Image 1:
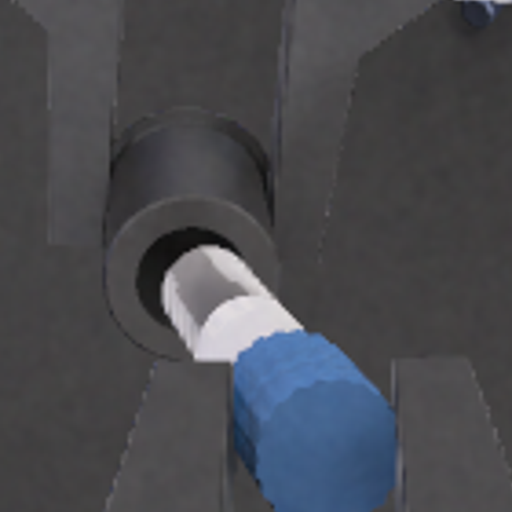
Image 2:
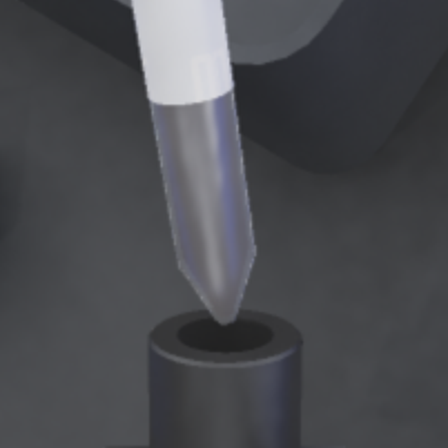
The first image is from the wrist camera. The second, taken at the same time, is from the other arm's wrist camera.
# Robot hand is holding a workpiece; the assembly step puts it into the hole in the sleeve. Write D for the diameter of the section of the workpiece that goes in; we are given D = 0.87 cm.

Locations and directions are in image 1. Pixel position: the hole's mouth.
(191, 280)

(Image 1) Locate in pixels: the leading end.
(193, 272)

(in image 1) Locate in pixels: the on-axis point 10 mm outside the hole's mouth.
(194, 318)

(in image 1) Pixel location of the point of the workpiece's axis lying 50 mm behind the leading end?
(312, 430)

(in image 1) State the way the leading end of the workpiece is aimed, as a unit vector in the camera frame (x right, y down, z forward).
[-0.24, -0.08, 0.97]

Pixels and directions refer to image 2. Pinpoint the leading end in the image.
(226, 319)

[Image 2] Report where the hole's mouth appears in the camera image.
(225, 334)

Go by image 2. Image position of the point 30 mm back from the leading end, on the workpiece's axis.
(186, 64)

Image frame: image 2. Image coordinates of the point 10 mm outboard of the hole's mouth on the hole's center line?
(225, 251)

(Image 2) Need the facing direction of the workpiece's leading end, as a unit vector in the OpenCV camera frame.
[0.14, 0.91, 0.40]

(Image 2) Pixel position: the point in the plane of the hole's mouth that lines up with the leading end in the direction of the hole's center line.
(226, 339)

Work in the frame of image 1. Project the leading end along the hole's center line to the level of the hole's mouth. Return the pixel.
(192, 264)

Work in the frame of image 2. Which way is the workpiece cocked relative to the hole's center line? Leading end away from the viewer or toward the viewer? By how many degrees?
away, 8°

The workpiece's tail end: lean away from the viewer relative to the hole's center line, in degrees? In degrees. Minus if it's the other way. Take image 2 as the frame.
-8

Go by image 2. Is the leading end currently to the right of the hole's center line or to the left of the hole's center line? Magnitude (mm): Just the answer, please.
0 mm

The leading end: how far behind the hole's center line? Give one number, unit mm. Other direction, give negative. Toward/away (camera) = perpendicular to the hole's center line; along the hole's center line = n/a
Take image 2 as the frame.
-2

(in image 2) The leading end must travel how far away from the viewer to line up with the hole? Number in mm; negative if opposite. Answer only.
+2

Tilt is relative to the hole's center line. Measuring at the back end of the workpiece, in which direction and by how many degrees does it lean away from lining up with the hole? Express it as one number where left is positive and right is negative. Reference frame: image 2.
+8°

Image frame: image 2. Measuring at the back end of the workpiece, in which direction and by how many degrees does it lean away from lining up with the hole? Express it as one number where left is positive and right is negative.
+8°

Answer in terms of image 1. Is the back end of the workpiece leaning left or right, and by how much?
Right, 9°

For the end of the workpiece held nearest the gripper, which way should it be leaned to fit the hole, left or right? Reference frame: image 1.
left

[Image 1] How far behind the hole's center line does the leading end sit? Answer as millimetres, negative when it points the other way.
-2
